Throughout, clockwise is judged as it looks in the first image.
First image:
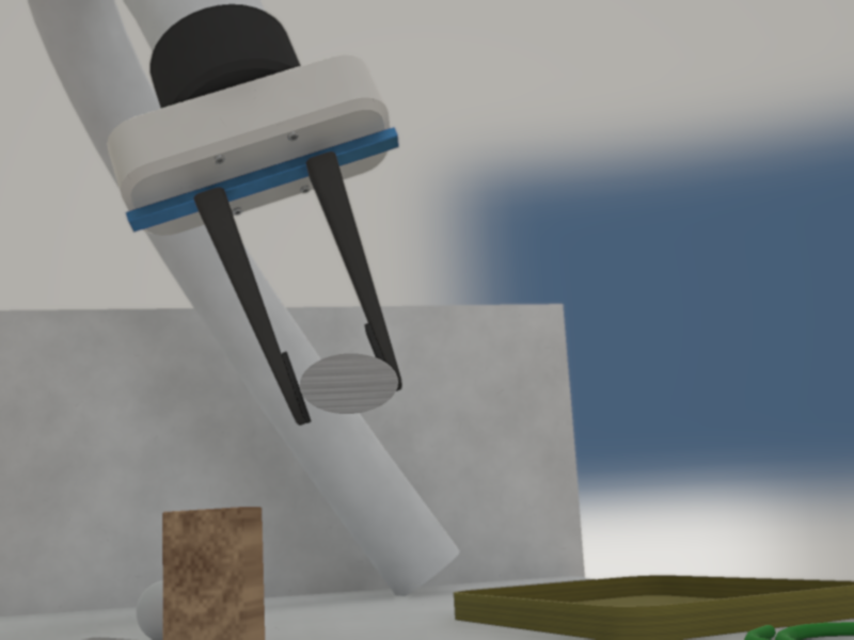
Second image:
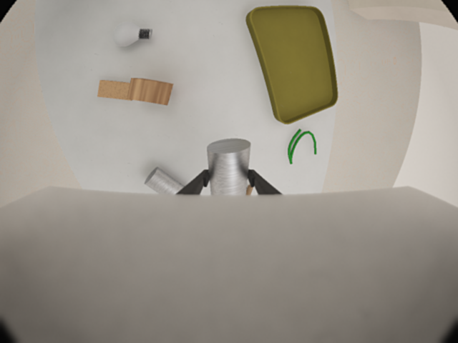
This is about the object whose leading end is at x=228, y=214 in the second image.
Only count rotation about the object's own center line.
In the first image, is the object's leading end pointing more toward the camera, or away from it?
Toward
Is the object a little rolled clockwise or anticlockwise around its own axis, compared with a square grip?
Clockwise
